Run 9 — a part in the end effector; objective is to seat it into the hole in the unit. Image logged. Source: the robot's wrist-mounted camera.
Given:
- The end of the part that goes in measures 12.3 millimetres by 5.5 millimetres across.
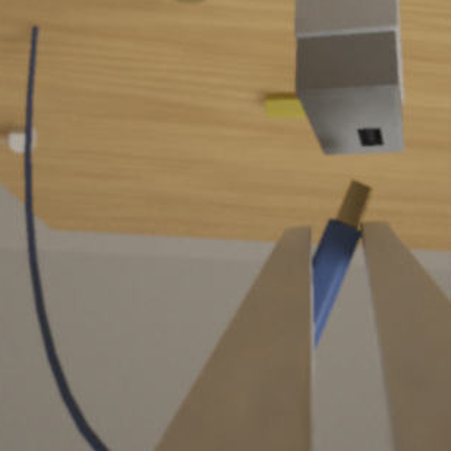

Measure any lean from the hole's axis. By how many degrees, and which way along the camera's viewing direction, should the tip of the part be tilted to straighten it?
12.9° away from the camera
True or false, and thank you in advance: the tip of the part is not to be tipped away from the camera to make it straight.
False
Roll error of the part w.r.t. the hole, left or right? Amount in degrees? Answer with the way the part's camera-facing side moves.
6.1 degrees right
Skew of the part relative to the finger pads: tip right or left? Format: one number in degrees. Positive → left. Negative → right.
-27.0
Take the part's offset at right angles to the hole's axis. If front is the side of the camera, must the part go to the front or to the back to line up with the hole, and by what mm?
To the back, 2.4 mm.
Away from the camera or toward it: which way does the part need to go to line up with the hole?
away
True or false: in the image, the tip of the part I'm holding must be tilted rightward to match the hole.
False
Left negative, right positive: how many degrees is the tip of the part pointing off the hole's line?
23.0°
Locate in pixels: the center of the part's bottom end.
[363, 184]
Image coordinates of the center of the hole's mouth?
[370, 137]
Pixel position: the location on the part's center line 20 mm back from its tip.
[331, 261]
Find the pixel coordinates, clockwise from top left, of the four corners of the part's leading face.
[351, 178], [372, 187], [373, 190], [353, 182]
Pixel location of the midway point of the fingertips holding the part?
[335, 229]
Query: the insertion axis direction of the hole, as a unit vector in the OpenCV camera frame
[0.02, -0.91, 0.40]
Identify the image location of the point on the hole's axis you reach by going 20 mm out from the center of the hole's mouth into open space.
[372, 213]
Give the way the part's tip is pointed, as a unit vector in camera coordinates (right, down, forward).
[0.39, -0.91, 0.14]
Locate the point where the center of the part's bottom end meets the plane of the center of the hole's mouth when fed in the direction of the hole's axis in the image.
[362, 134]
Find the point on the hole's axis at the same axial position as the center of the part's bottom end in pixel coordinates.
[371, 187]
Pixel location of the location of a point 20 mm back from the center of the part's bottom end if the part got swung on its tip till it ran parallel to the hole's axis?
[364, 267]
